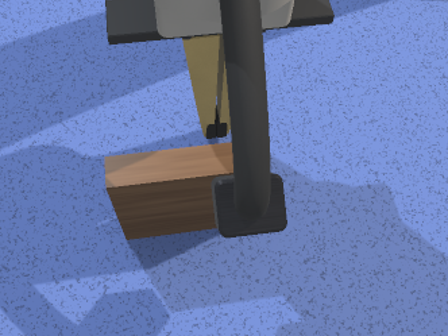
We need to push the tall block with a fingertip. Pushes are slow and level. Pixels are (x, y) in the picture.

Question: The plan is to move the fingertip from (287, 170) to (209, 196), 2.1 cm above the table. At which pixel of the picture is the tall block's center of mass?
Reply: (178, 194)

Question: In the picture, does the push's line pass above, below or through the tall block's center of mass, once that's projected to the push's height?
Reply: Through it

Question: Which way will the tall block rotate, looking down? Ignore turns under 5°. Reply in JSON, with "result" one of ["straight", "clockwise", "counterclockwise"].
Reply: {"result": "straight"}
